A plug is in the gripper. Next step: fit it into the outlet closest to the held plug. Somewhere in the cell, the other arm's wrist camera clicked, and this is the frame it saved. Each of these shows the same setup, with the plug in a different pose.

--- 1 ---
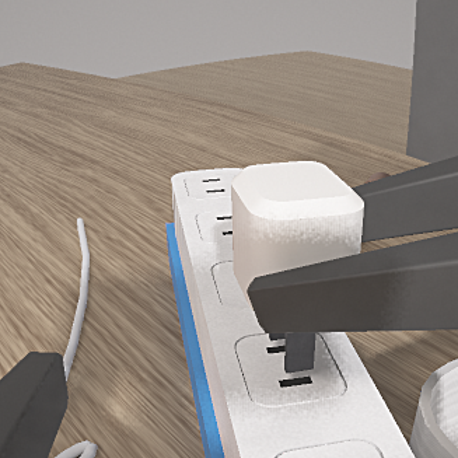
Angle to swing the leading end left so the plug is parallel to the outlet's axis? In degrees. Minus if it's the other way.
0
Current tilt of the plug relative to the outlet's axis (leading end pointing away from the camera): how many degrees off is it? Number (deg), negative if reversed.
0
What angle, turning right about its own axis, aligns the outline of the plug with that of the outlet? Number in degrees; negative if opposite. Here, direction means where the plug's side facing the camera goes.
-3
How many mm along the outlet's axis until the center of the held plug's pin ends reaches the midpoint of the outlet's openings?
3.2 mm

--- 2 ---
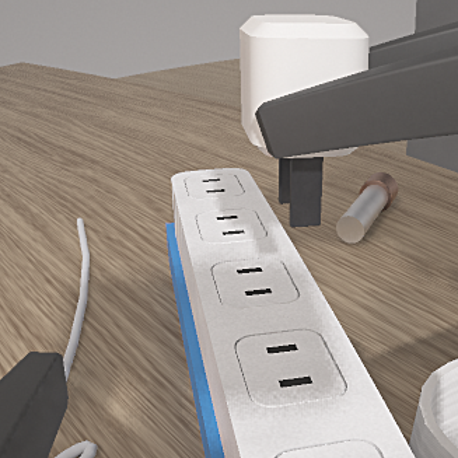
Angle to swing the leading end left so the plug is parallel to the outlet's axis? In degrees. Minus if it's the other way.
0
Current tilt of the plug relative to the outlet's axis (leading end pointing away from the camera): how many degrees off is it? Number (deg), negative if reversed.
0
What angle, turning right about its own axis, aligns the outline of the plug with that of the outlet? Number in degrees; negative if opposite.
4
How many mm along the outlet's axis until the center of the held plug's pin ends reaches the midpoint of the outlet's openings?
33.4 mm

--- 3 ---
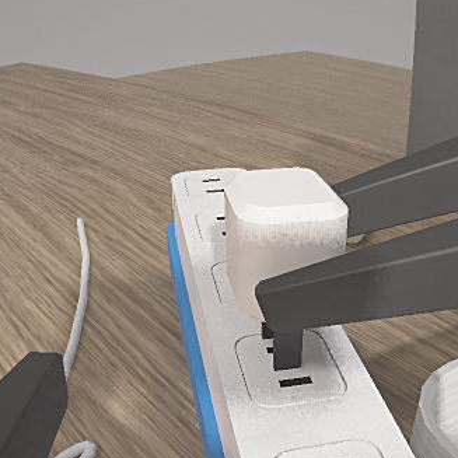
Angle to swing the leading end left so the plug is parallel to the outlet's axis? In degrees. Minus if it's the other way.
0
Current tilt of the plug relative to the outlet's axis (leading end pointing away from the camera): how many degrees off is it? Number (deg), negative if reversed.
0
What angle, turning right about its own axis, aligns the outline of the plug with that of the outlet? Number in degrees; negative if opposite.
0
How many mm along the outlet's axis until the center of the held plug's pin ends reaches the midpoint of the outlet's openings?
0.2 mm
